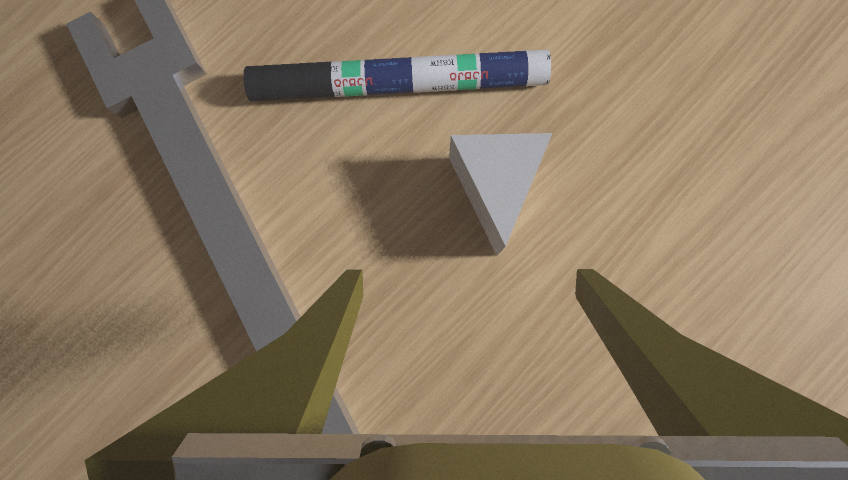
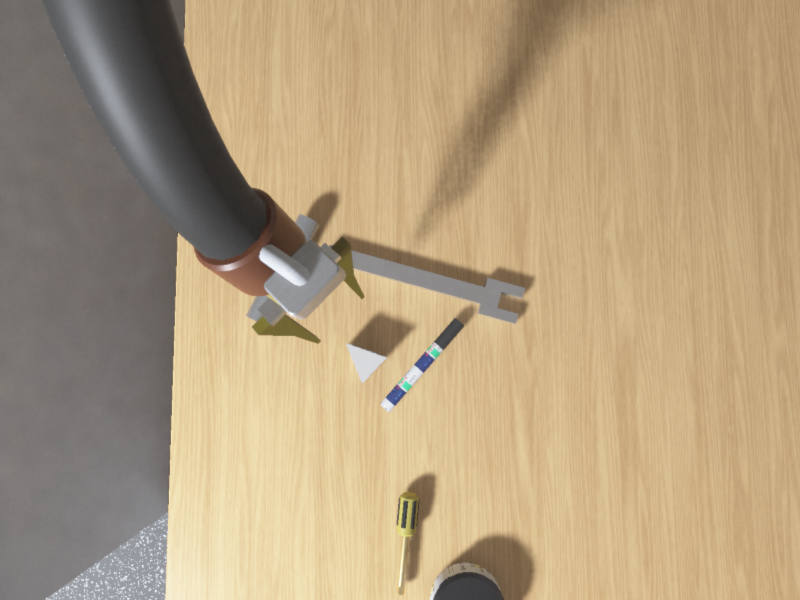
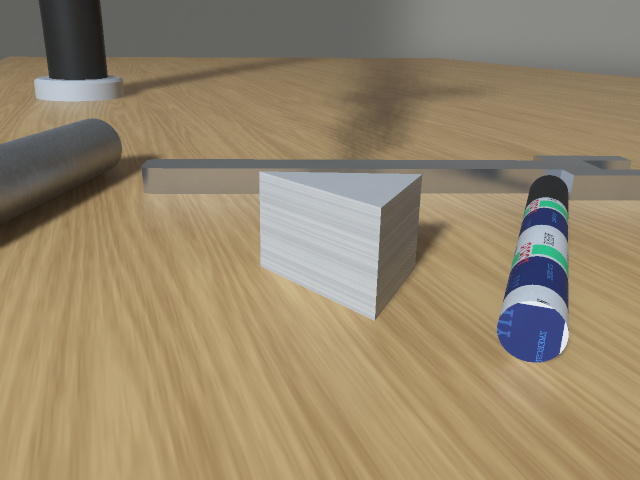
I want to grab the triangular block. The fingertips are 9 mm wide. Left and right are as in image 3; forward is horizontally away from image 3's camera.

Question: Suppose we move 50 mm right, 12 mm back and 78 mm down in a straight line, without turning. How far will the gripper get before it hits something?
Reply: About 71 mm
